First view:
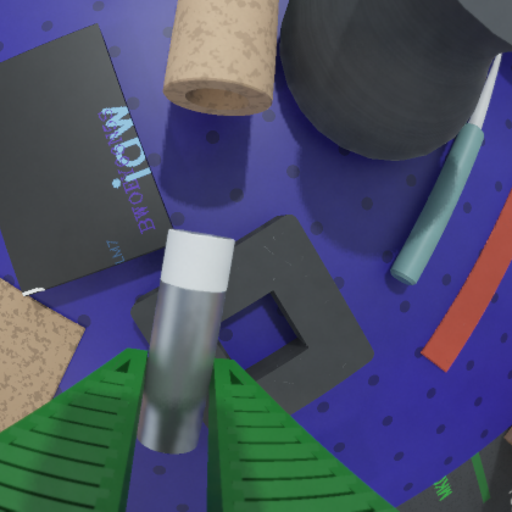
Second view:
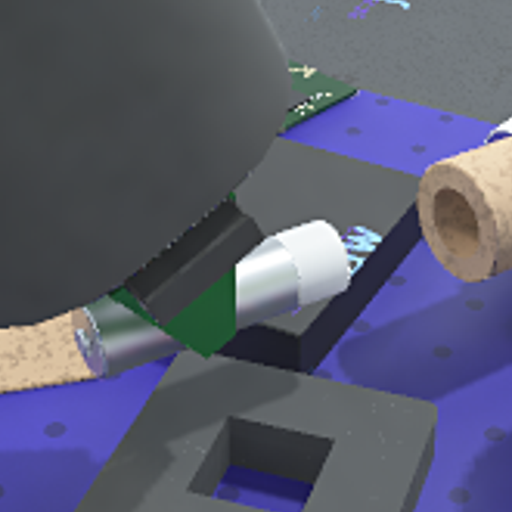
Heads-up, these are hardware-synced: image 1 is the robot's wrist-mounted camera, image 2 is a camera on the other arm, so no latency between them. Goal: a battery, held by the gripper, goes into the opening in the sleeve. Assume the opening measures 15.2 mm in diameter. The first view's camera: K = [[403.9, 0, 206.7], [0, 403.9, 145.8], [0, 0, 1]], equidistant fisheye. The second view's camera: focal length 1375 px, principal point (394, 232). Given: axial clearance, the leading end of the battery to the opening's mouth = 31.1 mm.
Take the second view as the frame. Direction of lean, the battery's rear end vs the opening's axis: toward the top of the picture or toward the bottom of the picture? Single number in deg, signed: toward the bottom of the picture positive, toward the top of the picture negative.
-1.1

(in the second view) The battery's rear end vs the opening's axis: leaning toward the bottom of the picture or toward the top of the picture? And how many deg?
1.1° up

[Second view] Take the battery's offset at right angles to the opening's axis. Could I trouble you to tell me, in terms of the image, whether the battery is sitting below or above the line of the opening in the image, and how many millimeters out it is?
Above, 2.7 mm

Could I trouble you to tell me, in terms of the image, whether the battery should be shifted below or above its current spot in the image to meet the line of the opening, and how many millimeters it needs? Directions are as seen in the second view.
Below, 2.7 mm

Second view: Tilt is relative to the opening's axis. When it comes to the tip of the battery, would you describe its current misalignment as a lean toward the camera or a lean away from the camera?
Toward

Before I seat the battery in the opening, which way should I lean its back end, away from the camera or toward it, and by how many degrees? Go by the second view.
Toward the camera, by 2.5 degrees.

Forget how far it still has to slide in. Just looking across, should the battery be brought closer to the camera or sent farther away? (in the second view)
farther away
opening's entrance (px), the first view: (217, 100)
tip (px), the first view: (202, 233)
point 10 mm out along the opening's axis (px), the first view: (212, 141)
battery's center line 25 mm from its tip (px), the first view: (183, 344)
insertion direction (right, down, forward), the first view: [0.12, -0.97, 0.20]
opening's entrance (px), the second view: (455, 223)
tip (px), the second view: (331, 255)
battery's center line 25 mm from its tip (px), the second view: (215, 296)
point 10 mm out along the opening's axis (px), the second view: (417, 238)
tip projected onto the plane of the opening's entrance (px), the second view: (456, 208)
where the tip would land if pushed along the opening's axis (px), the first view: (218, 95)

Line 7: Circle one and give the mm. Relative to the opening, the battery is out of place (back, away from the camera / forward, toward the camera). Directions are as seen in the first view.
Forward, toward the camera, 3.5 mm

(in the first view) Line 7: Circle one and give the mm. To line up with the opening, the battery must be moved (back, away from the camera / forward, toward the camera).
Back, away from the camera, 3.5 mm
